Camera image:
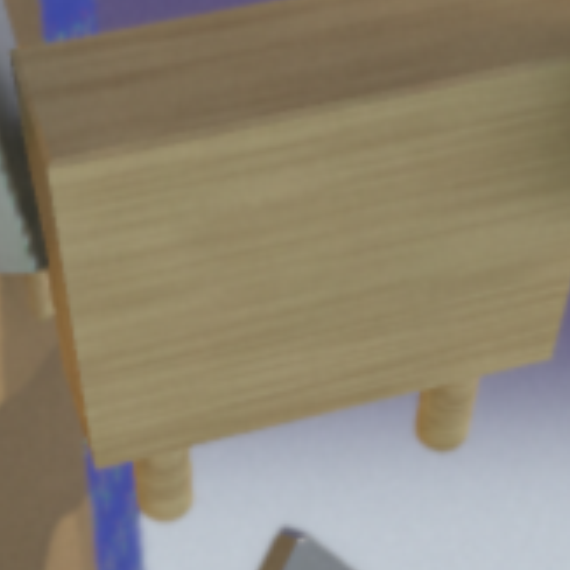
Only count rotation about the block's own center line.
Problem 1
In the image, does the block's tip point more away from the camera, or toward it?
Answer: Away
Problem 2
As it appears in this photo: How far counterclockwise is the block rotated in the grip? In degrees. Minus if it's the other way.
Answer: 18
